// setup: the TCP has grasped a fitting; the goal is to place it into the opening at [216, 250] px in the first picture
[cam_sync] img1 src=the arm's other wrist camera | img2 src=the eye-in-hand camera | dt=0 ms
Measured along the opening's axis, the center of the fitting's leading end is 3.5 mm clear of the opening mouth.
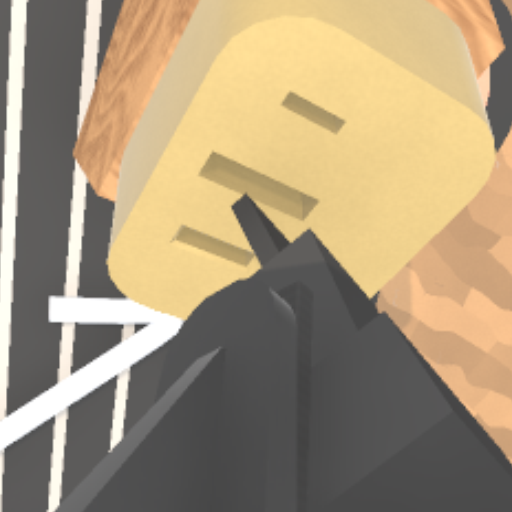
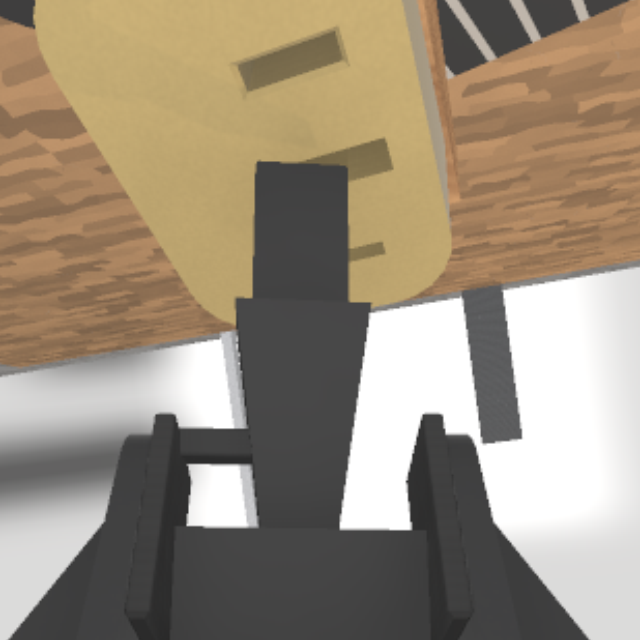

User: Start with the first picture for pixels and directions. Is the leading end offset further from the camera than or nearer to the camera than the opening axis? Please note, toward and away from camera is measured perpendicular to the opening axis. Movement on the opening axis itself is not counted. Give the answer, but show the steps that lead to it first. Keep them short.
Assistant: The first picture: leading end at [262, 225], opening at [216, 250]
The second picture: leading end at [301, 169], opening at [289, 65]
Let g be the gap along the axis, d the offset away from the first picture's camera, and s the offset to the right in the first picture
s ≈ 7.0 mm
In the first picture it looks -3.9 mm out along the axis: 0.72 g + 0.7 d - 0.03 s = -3.9
In the second picture it looks 11.2 mm out along the axis: 0.45 g - 0.48 d + 0.75 s = 11.2
Solving: g = 3.6 mm, d = -9.0 mm
Answer: nearer
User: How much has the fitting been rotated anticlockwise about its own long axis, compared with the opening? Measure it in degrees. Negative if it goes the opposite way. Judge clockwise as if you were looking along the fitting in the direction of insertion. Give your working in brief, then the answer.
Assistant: Across its leading end, its midline runs from [255, 231] to [270, 219]
Matched to the opening, that would run from [258, 233] to [267, 217]
So it's rolled about 25° clockwise
Answer: -25
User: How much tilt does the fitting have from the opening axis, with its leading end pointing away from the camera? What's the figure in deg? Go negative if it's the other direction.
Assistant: 18
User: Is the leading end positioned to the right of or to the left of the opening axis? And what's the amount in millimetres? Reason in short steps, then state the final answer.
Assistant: Leading end at [262, 225], opening at [216, 250]
Gap along the axis ≈ 3.5 mm
Pushed straight in, it lands at [262, 209]
Its miss has a component of 46.1 px to the right
Scale that way ≈ 6.55 px/mm
Offset = 46.1 / 6.55 = 7.0 mm
Answer: right, 7.0 mm
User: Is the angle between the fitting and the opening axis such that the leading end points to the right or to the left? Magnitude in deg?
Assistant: left, 13°
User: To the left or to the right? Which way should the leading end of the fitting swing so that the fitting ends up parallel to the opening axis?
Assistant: right
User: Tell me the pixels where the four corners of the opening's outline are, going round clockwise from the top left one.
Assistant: [183, 228], [256, 257], [246, 269], [174, 242]
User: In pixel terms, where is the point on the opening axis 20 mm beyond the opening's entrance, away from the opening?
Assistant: [213, 351]
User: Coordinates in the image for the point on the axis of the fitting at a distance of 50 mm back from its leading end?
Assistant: [390, 456]
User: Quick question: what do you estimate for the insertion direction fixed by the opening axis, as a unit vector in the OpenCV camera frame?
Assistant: [-0.07, -0.84, 0.53]
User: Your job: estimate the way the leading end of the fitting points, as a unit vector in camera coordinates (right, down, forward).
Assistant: [-0.33, -0.62, 0.71]
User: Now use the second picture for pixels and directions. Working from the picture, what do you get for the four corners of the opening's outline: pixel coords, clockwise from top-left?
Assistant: [235, 68], [334, 33], [343, 63], [247, 95]
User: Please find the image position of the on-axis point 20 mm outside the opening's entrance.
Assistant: [272, 165]
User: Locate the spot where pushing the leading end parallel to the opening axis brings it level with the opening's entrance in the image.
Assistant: [303, 154]
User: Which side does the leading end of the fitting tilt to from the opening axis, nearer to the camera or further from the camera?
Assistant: nearer
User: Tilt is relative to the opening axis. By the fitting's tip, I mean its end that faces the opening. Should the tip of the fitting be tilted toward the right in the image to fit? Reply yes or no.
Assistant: yes
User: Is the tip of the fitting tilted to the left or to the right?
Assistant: The tip is tilted to the left.
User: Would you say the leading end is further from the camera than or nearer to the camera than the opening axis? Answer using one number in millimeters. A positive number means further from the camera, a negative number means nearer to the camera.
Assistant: 10.9
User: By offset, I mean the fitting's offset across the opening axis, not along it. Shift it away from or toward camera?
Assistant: Toward
